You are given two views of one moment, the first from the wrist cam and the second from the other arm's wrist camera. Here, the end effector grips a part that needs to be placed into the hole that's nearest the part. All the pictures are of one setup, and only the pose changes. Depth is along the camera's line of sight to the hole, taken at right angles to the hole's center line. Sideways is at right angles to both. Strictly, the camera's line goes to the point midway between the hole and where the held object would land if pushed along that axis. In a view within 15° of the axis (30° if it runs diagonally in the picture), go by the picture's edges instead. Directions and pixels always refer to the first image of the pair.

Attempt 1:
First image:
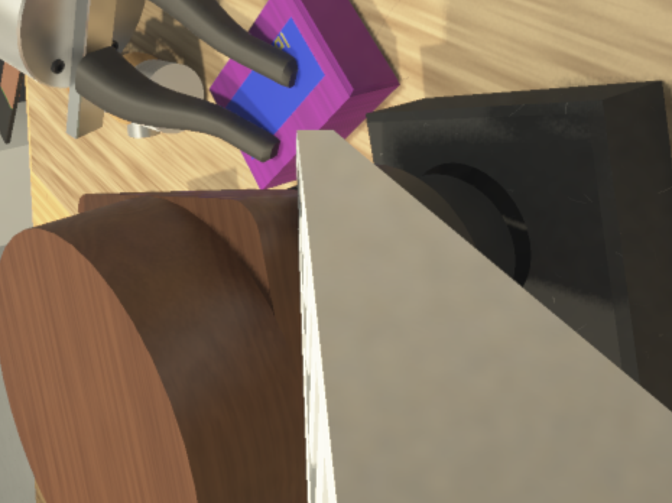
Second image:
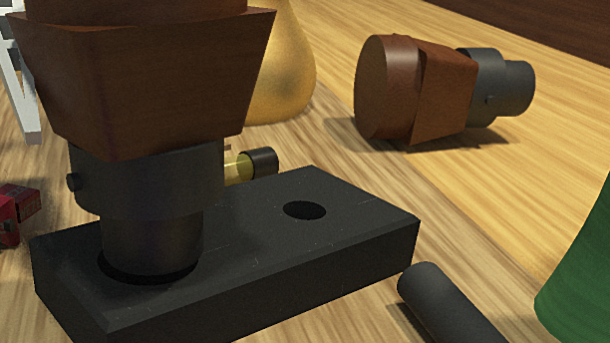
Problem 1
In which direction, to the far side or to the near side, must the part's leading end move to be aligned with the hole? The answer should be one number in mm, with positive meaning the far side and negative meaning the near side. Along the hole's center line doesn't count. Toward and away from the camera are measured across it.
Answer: -2.1
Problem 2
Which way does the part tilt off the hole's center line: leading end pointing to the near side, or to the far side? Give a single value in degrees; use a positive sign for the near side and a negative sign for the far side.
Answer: -4
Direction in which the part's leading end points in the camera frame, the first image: [0.76, -0.20, 0.62]
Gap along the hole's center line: 2.6 mm

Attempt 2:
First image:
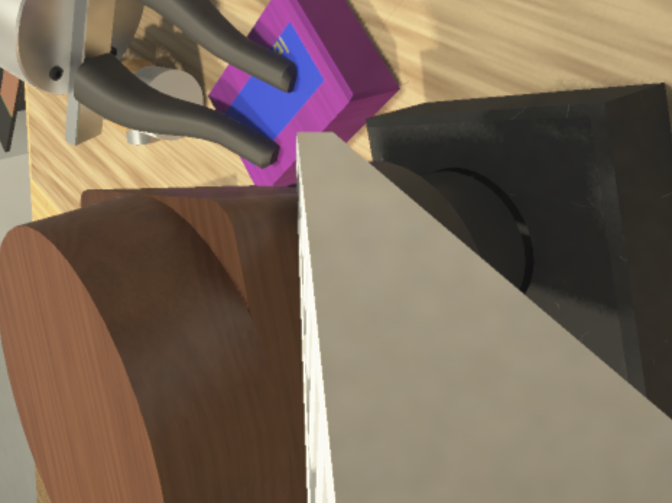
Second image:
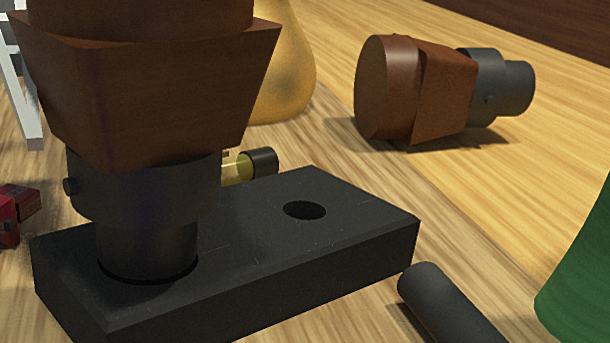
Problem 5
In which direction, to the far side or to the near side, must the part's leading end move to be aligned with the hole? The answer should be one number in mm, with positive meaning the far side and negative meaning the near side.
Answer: 0.1
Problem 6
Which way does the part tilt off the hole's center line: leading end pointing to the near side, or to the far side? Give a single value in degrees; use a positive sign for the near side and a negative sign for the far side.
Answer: 0
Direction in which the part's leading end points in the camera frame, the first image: [0.81, -0.21, 0.55]
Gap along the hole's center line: 1.3 mm
